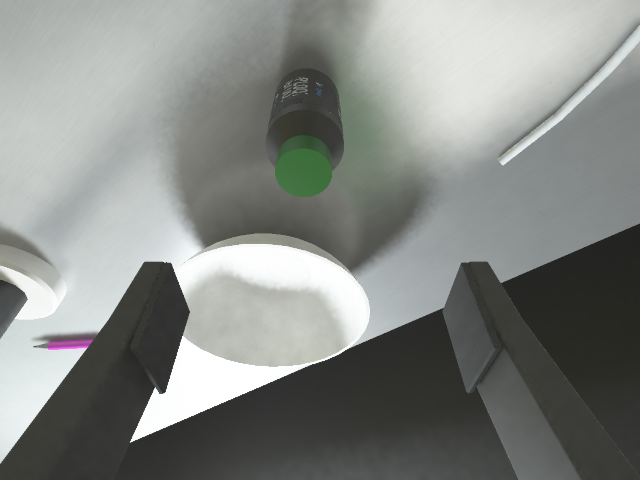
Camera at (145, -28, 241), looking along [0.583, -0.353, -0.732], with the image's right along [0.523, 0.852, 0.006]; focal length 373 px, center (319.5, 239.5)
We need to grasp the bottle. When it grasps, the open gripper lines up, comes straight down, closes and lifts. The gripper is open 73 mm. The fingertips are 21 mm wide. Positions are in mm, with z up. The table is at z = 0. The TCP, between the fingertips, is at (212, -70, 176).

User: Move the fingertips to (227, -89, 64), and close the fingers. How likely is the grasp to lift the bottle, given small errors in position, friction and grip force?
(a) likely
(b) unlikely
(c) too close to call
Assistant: a

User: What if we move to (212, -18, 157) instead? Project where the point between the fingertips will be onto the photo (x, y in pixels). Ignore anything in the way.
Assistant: (485, 164)

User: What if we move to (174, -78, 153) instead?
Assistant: (214, 153)
